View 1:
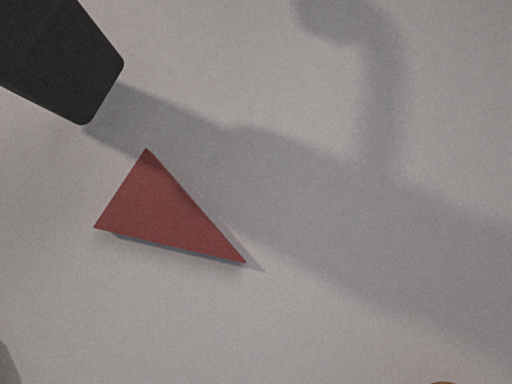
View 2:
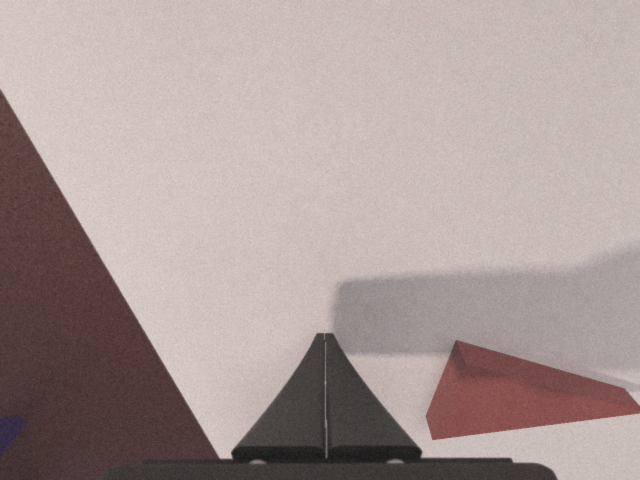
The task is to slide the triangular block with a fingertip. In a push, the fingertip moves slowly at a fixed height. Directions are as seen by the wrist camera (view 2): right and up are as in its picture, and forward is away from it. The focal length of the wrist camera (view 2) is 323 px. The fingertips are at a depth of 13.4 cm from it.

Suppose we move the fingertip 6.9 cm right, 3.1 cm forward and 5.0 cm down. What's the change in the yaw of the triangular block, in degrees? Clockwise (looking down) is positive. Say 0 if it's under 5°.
-20

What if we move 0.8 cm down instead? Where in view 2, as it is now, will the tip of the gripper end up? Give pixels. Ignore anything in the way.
[324, 358]

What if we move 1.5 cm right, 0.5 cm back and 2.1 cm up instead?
[361, 289]
